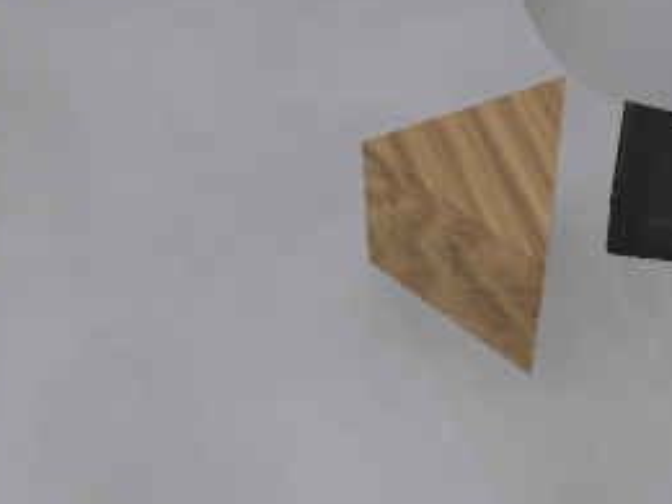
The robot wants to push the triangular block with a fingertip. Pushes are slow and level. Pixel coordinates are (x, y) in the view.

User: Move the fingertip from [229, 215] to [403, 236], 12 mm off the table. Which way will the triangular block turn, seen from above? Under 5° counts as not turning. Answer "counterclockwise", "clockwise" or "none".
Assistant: none

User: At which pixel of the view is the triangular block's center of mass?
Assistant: [486, 221]

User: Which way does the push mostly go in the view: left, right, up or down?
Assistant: right
